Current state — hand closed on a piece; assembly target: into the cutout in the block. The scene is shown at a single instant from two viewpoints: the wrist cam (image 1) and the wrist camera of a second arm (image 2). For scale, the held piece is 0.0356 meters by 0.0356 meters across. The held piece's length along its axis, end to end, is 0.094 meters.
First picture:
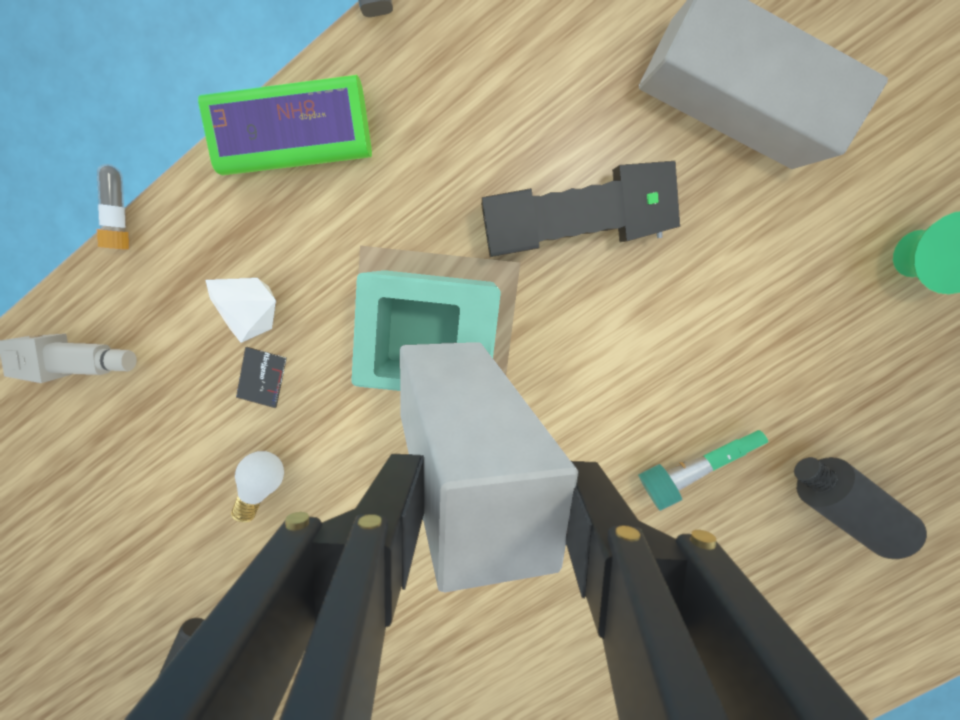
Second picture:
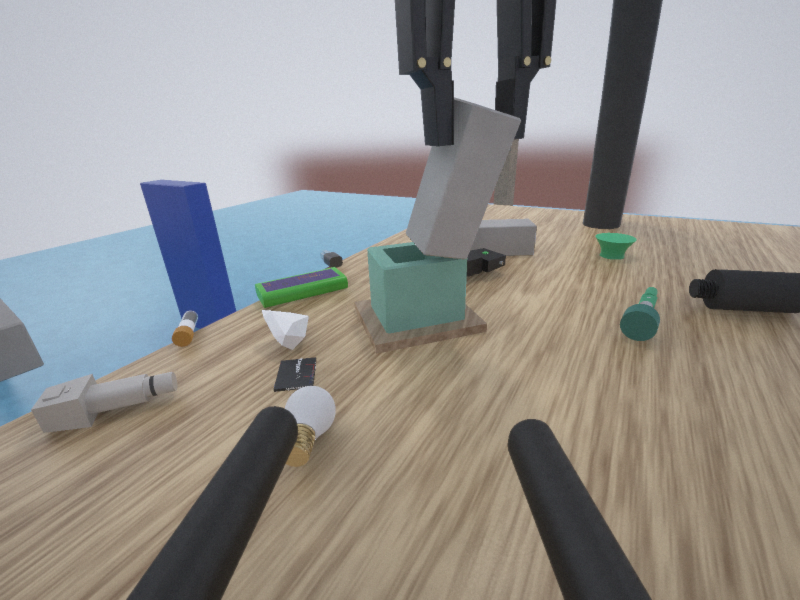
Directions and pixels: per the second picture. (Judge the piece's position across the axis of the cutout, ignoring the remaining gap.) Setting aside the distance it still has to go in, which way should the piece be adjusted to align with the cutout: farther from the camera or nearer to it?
Farther

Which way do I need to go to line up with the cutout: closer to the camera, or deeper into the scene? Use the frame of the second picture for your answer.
Deeper into the scene.

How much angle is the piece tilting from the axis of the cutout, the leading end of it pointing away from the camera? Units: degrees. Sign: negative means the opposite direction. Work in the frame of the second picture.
3

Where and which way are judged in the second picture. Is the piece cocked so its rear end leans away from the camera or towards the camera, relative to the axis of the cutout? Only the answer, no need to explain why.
Towards

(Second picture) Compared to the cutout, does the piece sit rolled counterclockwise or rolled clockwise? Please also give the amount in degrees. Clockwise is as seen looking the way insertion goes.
4° counterclockwise

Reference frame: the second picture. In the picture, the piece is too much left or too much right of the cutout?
Too much right

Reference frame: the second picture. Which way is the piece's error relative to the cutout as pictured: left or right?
Right

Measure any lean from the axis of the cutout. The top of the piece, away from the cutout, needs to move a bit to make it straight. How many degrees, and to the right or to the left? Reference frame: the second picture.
18° to the left

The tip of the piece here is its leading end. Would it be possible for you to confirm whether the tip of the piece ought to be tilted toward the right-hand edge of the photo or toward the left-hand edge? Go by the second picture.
It ought to be tilted toward the right-hand edge.

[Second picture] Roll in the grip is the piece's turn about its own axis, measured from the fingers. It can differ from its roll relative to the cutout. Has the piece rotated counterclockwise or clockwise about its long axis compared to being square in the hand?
Clockwise
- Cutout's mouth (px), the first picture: (416, 341)
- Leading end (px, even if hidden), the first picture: (440, 380)
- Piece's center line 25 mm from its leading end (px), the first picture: (452, 407)
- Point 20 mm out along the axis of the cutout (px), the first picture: (409, 349)
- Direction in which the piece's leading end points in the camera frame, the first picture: [-0.24, -0.38, 0.89]
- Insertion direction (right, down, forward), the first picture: [0.01, -0.21, 0.98]
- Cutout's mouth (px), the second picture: (411, 252)
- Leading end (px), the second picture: (435, 246)
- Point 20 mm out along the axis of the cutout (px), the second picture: (410, 226)
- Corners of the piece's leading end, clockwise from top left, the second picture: (406, 234), (444, 239), (465, 259), (424, 255)
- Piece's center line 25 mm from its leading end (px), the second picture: (446, 214)
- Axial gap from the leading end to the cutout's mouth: 0.72 cm
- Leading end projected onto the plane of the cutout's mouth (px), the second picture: (435, 256)
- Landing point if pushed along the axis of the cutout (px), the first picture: (441, 376)

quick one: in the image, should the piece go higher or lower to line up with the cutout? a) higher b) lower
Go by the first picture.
a

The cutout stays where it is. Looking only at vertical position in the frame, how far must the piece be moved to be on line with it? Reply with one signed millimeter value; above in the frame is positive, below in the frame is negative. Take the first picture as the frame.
+16.2 mm

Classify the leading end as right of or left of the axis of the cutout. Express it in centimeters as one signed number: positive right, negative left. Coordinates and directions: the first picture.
1.13

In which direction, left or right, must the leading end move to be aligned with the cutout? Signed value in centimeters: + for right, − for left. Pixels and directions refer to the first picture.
-1.13
